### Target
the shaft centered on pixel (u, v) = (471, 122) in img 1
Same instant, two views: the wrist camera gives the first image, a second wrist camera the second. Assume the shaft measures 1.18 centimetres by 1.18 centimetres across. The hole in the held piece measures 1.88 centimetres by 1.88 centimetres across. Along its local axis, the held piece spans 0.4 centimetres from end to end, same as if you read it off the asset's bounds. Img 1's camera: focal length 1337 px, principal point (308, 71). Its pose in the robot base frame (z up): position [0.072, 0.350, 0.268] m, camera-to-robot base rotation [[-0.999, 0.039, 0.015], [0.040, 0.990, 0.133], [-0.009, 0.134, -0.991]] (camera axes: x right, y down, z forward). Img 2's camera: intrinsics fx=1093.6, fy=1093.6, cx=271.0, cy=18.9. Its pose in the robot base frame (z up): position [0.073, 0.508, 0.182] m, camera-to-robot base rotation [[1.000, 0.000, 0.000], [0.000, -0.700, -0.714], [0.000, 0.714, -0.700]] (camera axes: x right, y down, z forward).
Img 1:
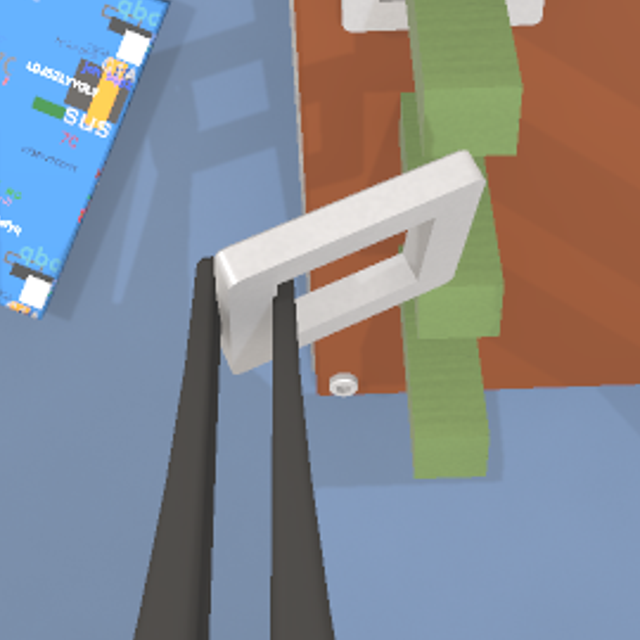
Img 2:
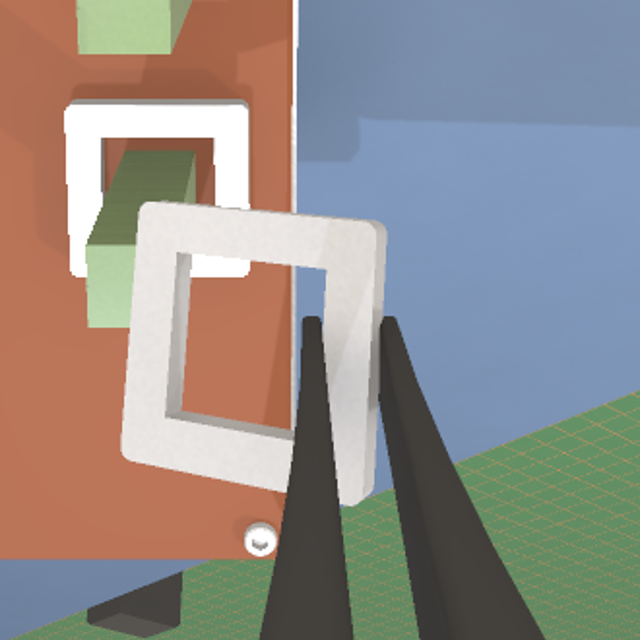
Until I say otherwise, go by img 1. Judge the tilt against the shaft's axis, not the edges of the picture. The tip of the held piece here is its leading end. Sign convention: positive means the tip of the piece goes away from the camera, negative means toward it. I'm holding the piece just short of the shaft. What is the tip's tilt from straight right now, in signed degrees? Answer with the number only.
-21.0

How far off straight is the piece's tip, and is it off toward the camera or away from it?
21.0°, toward the camera

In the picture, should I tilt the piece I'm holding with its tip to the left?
No

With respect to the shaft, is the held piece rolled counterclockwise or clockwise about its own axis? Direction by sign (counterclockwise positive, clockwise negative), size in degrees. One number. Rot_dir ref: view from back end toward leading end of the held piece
0.0

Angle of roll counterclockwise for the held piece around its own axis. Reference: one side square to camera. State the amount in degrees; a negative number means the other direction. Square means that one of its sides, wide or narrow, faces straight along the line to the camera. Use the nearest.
-12.8

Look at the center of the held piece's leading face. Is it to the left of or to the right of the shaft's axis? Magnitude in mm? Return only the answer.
17.3 mm left

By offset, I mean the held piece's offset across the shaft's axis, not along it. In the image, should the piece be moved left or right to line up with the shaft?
Right
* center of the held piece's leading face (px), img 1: (336, 252)
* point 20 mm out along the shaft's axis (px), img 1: (490, 247)
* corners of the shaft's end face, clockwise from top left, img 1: (424, 89), (522, 85), (516, 154), (422, 158)
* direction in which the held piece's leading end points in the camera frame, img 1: [-0.42, -0.79, 0.45]
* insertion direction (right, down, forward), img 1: [-0.01, -0.67, 0.74]
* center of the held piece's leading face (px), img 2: (258, 340)
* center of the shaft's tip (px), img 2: (130, 286)
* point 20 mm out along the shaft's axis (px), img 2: (109, 361)
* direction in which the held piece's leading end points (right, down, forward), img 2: [0.40, 0.13, 0.91]
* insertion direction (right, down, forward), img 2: [0.00, -0.19, 0.98]
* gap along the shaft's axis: 18.4 mm
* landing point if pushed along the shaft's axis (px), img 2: (260, 273)
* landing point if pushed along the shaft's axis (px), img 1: (332, 139)
